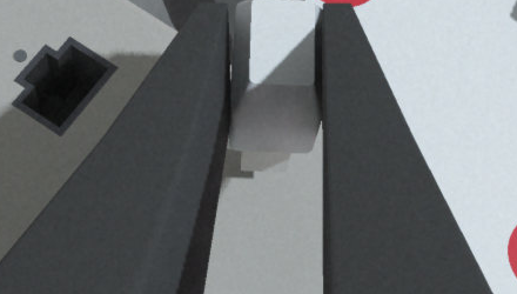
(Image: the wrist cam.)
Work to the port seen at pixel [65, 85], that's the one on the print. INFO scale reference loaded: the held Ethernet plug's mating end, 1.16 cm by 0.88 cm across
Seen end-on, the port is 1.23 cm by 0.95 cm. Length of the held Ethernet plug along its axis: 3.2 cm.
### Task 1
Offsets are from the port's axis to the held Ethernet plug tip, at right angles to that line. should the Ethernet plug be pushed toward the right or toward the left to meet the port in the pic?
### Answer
toward the left
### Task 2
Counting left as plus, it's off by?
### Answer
-30 mm
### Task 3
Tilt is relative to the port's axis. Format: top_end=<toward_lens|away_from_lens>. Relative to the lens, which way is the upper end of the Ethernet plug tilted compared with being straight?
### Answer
top_end=toward_lens
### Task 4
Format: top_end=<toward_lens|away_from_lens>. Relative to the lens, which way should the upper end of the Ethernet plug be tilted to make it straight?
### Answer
top_end=away_from_lens
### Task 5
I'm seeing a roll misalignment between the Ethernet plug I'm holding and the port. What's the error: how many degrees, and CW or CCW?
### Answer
32° CCW
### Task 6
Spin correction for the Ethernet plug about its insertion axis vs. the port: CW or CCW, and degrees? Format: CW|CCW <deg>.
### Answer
CW 32
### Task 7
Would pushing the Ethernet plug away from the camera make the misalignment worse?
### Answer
No
